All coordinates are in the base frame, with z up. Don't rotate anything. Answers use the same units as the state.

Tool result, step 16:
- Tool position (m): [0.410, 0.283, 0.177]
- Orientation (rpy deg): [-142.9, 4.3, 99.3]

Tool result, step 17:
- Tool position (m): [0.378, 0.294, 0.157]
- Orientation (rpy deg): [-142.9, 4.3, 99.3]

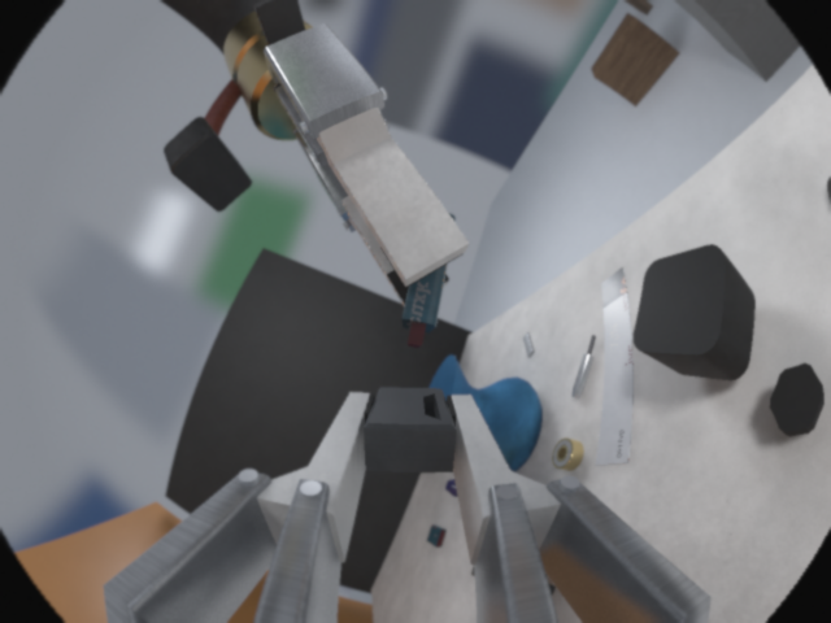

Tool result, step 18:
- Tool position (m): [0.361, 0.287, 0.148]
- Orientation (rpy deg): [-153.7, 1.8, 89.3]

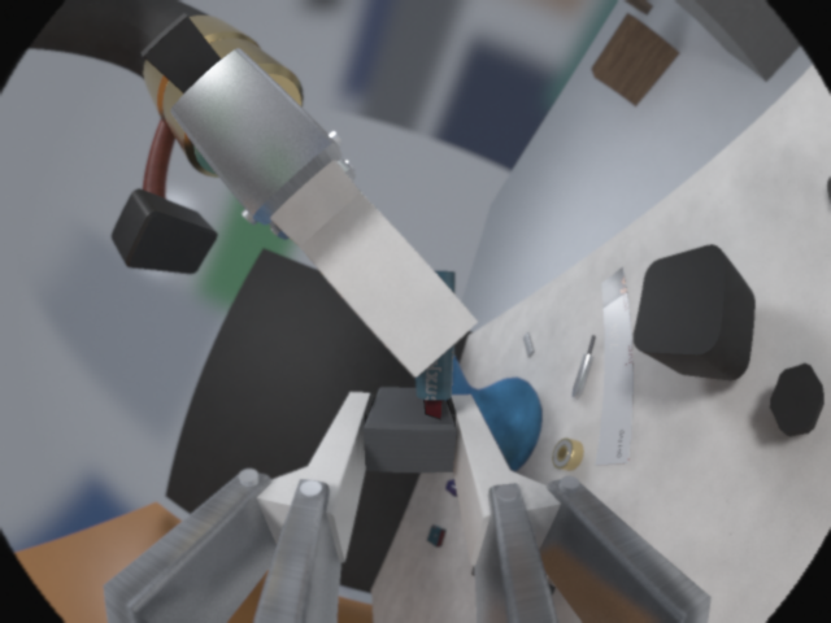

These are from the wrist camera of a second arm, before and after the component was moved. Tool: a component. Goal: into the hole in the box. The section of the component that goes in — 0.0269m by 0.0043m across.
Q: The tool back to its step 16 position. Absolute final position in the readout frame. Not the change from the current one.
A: [0.410, 0.283, 0.177]
